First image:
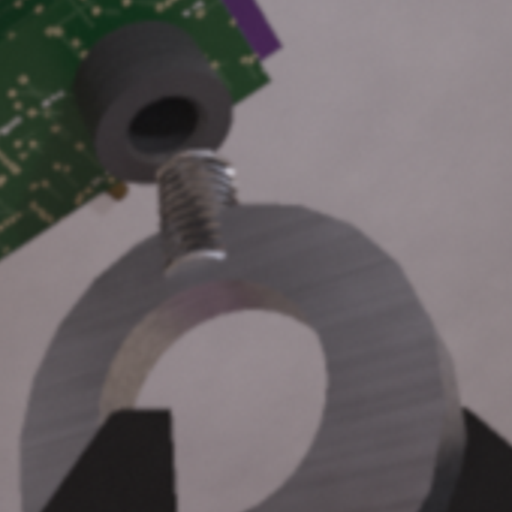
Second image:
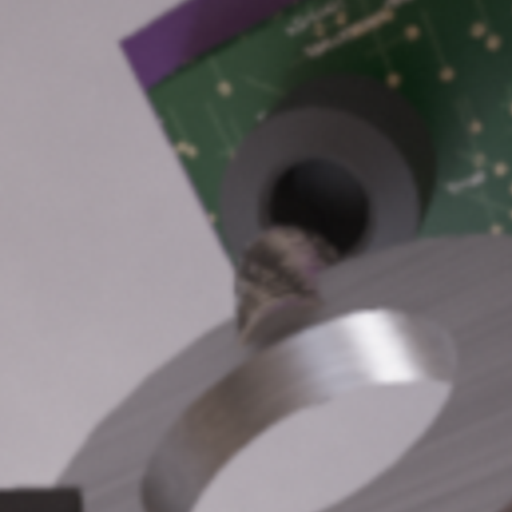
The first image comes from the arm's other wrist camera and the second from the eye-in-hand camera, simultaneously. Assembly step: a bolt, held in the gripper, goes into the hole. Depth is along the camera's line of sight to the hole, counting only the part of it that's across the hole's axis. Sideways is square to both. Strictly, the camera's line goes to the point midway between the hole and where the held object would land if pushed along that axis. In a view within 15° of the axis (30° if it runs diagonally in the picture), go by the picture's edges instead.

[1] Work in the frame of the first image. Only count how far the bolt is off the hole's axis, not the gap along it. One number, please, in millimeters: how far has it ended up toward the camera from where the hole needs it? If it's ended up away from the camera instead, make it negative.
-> +1.6 mm

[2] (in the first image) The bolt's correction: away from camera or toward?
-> Away from the camera.

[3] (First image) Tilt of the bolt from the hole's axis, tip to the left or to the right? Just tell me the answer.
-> Right

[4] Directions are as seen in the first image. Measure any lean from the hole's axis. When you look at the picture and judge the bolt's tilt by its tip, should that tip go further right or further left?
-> The tip should go further left.
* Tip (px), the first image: [196, 176]
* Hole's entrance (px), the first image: [165, 130]
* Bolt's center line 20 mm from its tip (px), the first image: [210, 314]
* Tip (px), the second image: [287, 277]
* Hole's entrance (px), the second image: [316, 214]
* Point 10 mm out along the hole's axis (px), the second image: [291, 254]
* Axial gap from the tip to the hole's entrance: 11.1 mm
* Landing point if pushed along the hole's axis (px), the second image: [315, 231]
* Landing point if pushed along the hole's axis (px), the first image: [165, 120]

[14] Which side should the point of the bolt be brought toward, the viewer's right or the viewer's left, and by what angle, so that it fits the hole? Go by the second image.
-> The viewer's right, 17°

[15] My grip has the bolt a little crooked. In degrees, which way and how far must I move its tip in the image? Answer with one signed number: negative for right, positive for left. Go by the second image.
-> -17°
